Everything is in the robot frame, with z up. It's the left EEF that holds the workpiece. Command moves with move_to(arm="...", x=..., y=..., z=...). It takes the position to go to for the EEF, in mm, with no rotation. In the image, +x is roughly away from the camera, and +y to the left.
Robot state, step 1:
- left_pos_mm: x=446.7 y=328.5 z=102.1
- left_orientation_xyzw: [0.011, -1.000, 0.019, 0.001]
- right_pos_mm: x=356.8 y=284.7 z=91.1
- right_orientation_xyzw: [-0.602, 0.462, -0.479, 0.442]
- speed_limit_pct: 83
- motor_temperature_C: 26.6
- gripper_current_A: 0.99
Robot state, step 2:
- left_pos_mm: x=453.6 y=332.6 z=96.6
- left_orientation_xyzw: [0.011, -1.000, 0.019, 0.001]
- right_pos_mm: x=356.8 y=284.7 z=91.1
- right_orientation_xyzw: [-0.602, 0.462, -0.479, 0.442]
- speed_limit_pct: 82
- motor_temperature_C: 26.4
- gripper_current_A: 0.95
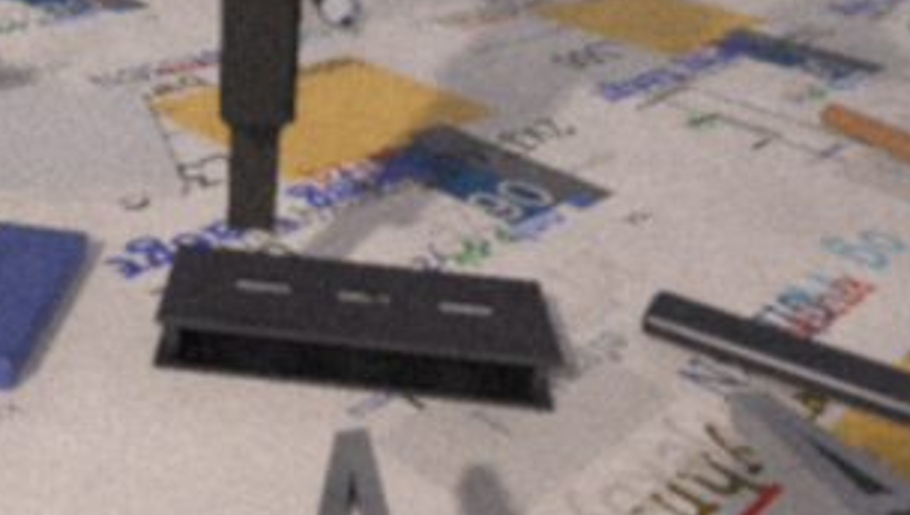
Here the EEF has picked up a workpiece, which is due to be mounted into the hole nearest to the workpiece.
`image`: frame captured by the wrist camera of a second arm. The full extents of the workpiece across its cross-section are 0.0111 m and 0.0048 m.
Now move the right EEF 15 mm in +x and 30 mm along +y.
move_to(arm="right", x=371.8, y=314.7, z=91.1)
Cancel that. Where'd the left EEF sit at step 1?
x=446.7 y=328.5 z=102.1
